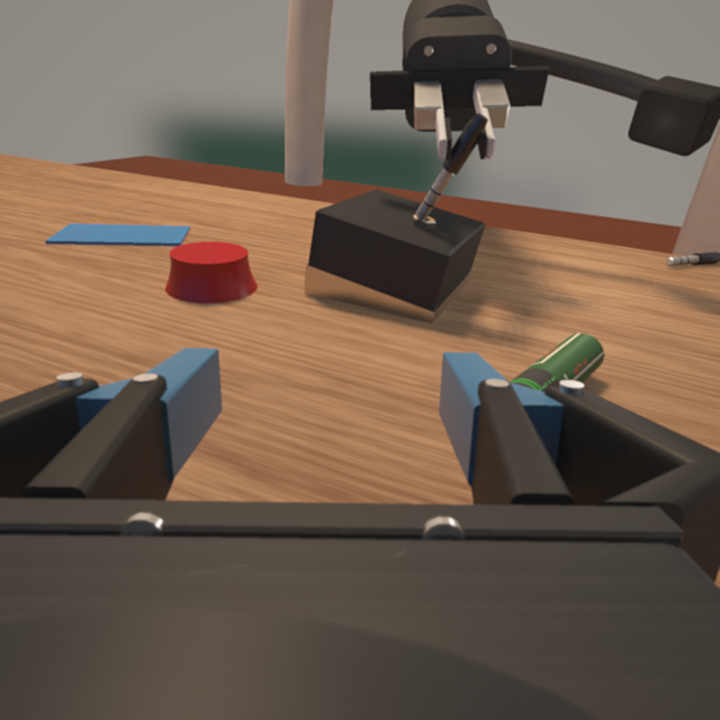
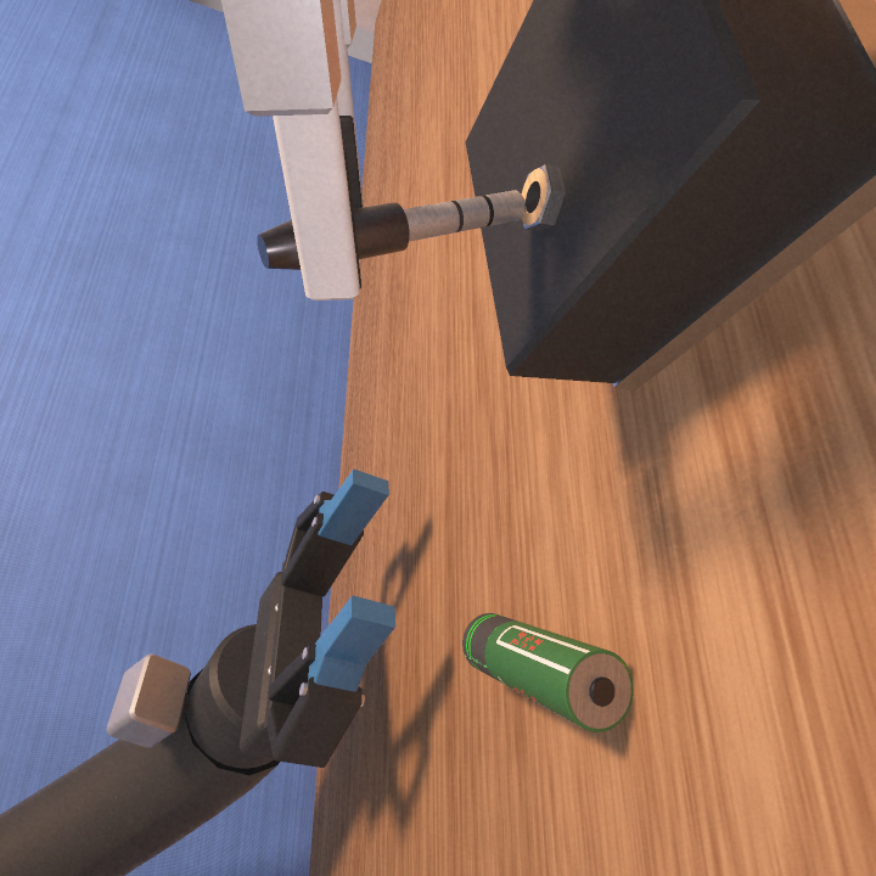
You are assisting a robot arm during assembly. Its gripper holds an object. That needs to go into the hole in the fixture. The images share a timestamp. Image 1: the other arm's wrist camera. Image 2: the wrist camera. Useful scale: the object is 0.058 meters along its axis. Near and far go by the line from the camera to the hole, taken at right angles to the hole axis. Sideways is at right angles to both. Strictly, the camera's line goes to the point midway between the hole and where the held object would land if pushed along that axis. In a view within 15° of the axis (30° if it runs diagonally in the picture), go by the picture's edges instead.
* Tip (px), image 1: [419, 217]
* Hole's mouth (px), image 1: [424, 218]
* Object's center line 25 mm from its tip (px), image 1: [444, 177]
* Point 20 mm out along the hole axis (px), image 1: [433, 181]
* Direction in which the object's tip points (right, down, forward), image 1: [-0.44, 0.64, 0.63]
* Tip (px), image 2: [519, 204]
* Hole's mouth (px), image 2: [533, 197]
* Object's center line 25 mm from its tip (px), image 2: [420, 223]
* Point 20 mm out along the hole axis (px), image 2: [446, 181]
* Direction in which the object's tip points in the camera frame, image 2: [0.86, -0.29, 0.41]
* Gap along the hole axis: 0.0009 m
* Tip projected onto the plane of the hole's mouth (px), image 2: [523, 205]
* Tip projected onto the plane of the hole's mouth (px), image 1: [419, 219]
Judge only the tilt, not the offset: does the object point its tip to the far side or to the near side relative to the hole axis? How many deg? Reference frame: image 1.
Far side, 9 deg
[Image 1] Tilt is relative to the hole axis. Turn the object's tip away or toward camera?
toward
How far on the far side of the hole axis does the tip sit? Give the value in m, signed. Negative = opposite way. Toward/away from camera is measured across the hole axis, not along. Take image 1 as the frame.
-0.0036
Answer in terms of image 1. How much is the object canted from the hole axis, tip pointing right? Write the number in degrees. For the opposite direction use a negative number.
-17
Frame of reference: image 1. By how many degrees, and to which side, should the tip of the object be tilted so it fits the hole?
17° to the right
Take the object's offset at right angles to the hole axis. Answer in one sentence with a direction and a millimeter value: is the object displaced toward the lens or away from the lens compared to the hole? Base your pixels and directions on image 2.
It is displaced 3.9 mm away from the lens.
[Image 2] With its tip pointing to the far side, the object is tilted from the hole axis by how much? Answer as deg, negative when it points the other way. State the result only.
11
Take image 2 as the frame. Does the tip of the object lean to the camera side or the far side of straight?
It leans to the far side, by 11°.
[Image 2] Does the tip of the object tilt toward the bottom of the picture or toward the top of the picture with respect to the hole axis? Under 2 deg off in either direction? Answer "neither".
Up
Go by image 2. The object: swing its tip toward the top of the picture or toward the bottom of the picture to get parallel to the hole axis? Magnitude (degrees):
Down, 16 deg
